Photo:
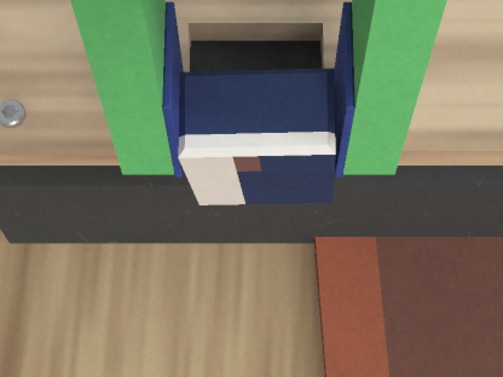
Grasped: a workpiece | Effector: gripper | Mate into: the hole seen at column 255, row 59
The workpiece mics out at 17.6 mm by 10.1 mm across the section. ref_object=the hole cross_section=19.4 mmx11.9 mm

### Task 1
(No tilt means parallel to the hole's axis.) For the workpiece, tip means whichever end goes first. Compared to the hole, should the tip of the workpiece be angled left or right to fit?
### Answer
Left.
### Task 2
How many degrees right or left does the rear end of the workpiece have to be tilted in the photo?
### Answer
3° right.
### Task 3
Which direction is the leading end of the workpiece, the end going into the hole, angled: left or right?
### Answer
right
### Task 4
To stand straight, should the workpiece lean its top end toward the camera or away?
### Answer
away
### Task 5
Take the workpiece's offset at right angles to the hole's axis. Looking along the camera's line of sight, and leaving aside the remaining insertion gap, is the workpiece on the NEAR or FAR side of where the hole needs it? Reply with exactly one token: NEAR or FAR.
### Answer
NEAR
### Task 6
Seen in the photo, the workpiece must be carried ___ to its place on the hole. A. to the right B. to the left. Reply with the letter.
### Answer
B
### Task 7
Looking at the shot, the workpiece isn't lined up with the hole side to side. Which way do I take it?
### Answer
Left
